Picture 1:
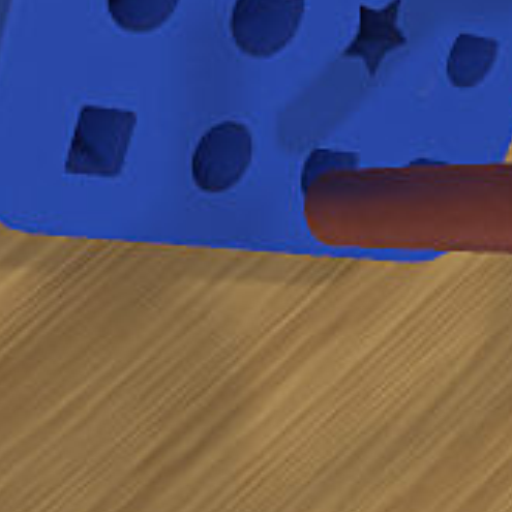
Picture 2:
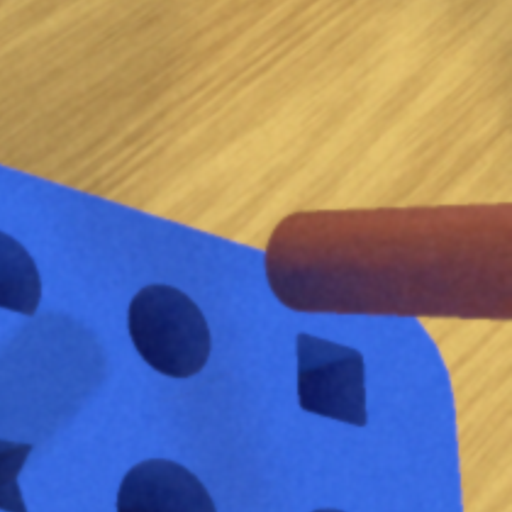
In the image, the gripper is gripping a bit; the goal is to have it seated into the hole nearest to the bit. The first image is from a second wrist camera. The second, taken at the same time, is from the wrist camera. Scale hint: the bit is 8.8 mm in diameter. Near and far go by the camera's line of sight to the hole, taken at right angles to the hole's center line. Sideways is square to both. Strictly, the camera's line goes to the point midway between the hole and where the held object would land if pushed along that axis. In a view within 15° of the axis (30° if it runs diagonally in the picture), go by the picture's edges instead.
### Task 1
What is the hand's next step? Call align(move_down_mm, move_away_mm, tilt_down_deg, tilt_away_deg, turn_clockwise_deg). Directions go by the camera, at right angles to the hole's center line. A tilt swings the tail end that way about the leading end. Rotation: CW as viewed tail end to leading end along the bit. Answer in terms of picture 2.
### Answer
align(0.1, 0.4, -19, 8, 0)
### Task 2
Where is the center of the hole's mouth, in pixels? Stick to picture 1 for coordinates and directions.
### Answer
[222, 157]
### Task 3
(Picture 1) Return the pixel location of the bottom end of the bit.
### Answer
[328, 207]
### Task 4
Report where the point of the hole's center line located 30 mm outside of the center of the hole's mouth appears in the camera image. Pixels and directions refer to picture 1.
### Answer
[401, 246]
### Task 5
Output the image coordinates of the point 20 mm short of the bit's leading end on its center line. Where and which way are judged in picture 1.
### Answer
[471, 208]
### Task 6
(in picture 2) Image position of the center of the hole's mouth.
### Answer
[169, 330]
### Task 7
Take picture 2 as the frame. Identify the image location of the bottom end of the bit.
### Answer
[297, 261]
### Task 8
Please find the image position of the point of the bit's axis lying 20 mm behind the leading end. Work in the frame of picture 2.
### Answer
[488, 261]
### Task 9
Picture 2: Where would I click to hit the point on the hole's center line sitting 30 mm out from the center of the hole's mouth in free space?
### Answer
[396, 211]
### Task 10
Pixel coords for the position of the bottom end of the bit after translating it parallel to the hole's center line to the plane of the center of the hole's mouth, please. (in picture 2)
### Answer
[166, 330]
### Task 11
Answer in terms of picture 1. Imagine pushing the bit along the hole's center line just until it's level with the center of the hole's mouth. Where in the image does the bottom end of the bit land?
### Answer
[225, 156]
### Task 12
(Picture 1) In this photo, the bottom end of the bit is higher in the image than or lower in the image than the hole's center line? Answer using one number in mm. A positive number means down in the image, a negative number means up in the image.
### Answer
-0.2
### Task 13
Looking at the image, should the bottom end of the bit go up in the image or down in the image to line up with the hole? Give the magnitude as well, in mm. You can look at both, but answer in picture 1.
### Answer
down, 0.2 mm
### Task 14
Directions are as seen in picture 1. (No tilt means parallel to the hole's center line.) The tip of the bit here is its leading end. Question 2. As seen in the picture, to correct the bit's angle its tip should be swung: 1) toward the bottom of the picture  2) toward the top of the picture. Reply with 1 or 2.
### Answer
2
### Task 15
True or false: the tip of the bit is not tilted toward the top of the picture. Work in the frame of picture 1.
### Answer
True
